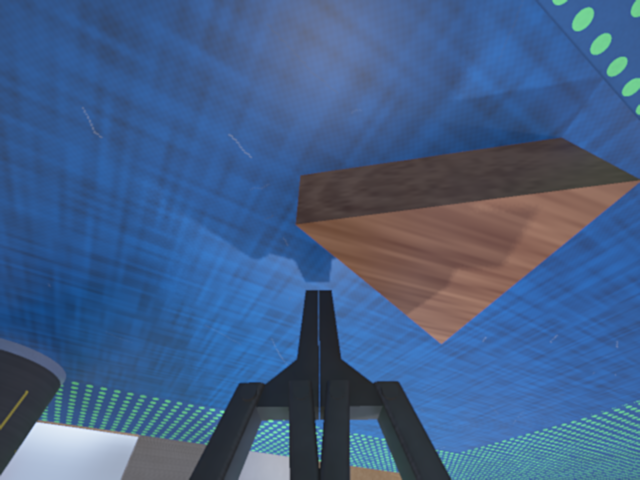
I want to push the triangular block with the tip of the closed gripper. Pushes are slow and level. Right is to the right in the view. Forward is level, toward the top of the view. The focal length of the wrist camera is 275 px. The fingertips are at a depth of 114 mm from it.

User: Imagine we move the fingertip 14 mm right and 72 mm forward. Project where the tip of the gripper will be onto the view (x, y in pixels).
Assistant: [374, 115]

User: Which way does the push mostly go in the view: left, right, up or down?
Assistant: up

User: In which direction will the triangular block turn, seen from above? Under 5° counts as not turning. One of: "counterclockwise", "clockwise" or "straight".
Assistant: clockwise

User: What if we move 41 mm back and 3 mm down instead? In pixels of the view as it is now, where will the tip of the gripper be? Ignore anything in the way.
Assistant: [318, 344]
